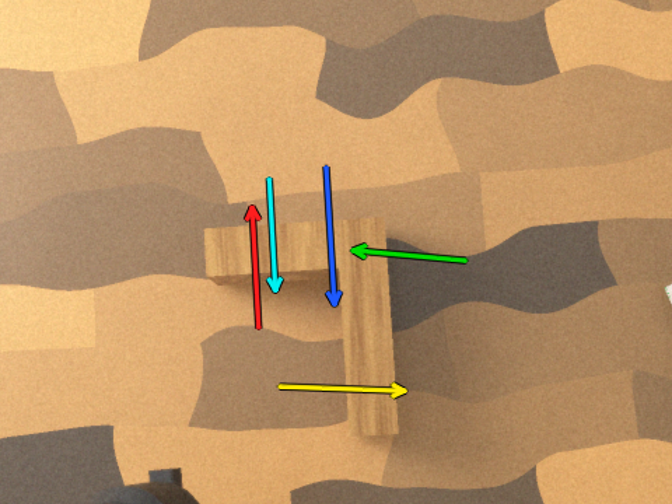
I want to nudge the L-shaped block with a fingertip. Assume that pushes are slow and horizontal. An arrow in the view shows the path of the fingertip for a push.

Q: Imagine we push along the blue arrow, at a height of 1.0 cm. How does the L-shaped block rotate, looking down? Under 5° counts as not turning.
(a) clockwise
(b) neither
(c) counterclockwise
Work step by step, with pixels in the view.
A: The push goes from [326, 167] to [334, 304].
In the view, it goes mostly down.
The center of mass is at [332, 300].
The push's line passes through the center of mass.
Pushing down, through the center of mass, slides it with almost no turn.
Answer: b
